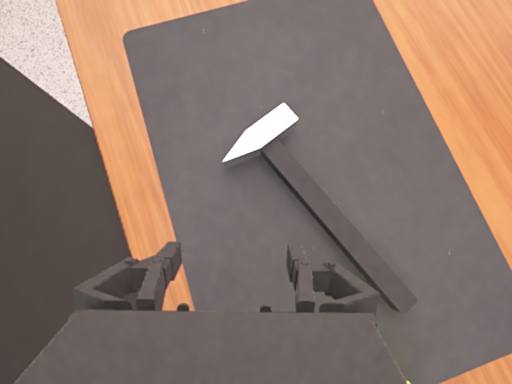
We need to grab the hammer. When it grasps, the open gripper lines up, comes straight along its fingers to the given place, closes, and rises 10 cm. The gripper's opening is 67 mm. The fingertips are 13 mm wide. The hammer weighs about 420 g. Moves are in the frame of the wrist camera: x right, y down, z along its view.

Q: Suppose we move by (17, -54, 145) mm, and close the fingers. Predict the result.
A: A finger hits the hammer on the way in.
